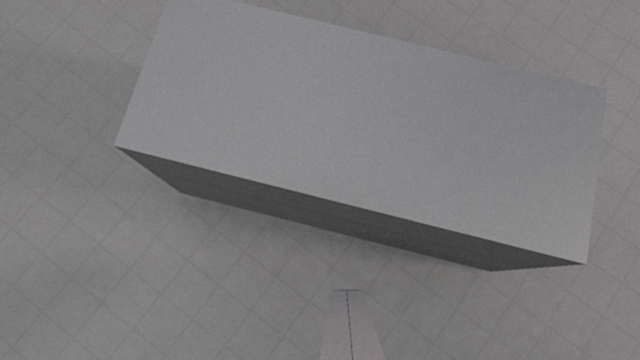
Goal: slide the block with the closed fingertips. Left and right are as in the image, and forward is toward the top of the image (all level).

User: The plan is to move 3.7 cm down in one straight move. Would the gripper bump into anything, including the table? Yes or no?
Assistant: No

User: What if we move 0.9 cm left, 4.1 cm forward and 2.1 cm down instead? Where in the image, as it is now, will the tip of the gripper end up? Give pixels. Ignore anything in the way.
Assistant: (313, 178)

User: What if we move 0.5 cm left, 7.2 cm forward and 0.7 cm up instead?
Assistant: (328, 61)

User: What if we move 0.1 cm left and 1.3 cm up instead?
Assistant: (346, 301)

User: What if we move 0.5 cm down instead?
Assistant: (344, 299)
